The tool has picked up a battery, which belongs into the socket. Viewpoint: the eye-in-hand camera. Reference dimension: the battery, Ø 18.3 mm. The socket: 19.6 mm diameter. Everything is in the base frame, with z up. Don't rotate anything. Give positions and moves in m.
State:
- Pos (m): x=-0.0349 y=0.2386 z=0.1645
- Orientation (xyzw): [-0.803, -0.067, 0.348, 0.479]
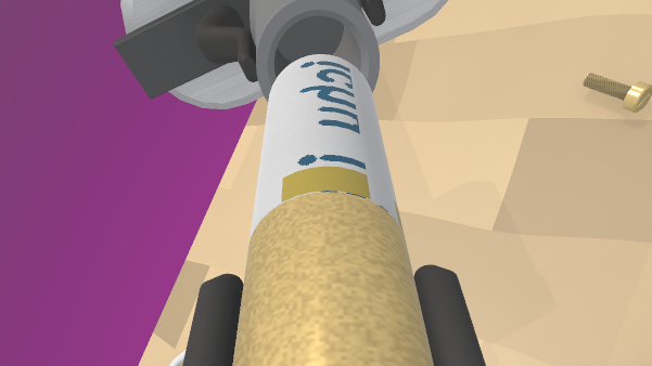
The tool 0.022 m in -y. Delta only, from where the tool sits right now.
x=0.0000 y=-0.0220 z=0.0000
